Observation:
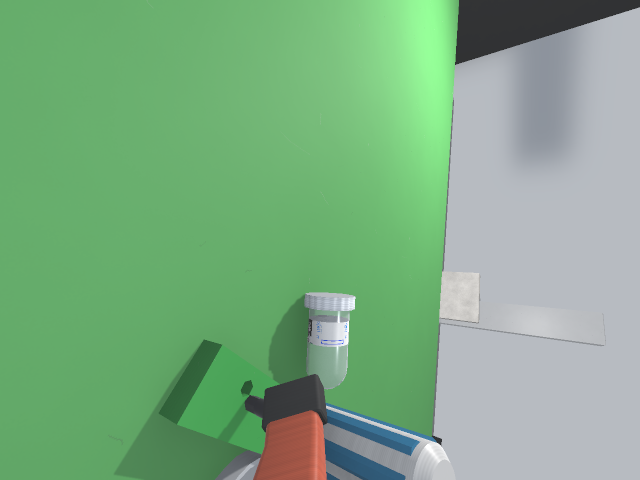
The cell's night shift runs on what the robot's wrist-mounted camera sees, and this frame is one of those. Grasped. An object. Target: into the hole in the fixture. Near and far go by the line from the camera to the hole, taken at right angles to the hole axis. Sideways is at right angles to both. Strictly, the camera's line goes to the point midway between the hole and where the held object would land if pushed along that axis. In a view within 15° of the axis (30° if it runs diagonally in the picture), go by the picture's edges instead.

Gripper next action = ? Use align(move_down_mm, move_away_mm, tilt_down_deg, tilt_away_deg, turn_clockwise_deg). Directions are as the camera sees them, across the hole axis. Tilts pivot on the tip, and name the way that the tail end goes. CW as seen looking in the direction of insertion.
align(-5.1, -5.4, 0, 18, -16)
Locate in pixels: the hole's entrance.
(247, 388)
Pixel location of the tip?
(250, 402)
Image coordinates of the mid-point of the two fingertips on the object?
(307, 412)
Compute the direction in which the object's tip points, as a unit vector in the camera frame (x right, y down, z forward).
[-0.66, 0.19, 0.73]
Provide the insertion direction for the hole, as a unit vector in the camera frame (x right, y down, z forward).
[-0.84, 0.00, 0.54]
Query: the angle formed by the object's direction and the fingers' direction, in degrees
51 degrees
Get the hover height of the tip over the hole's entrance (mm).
1.2 mm
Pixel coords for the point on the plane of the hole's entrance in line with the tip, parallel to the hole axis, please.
(248, 401)
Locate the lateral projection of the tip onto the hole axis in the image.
(248, 389)
